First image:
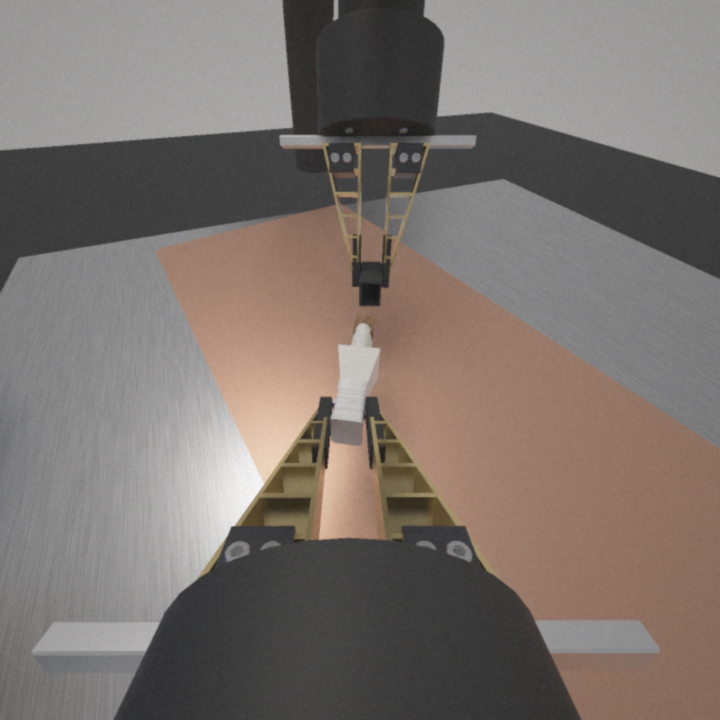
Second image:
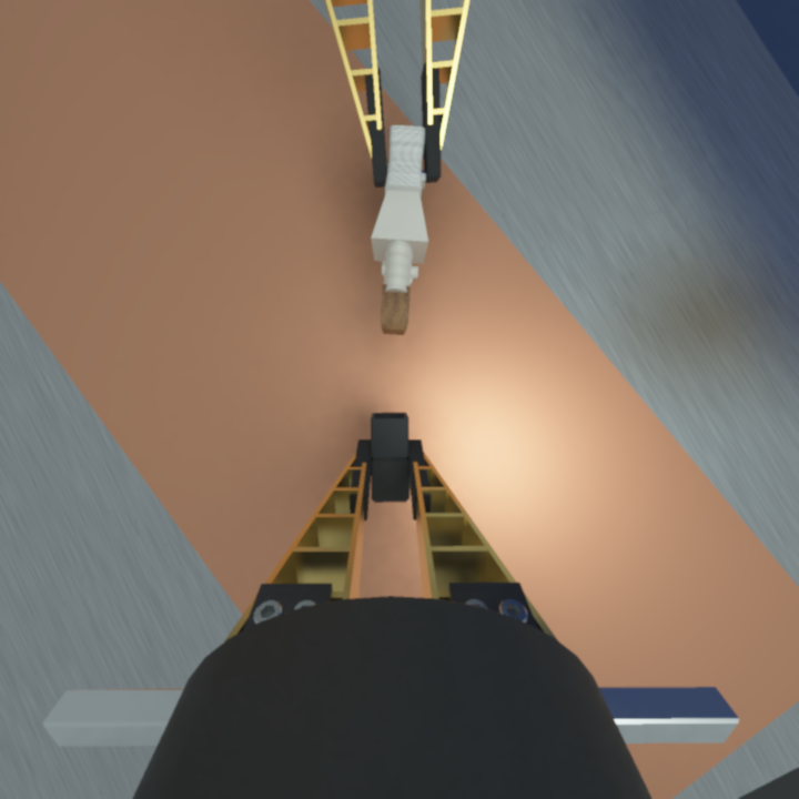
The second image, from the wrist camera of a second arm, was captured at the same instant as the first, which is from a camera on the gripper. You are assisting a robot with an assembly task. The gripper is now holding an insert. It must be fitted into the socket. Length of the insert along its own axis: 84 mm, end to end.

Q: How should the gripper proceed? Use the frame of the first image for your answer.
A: Tilt the insert's tail end 4.4° right and 3.6° toward the camera, pivoting on its tip. Move the insert 2.2 mm right. Then guide it straight in.
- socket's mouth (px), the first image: (370,294)
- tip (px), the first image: (365,323)
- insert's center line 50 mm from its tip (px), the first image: (355,379)
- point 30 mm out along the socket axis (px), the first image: (369,316)
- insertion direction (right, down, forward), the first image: [0.07, -0.66, 0.75]
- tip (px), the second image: (393,332)
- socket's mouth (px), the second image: (389,415)
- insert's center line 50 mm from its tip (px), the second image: (401,221)
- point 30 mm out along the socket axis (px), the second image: (389,349)
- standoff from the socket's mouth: 38.0 mm
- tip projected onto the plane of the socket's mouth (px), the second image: (394,415)
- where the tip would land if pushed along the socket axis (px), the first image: (367,294)
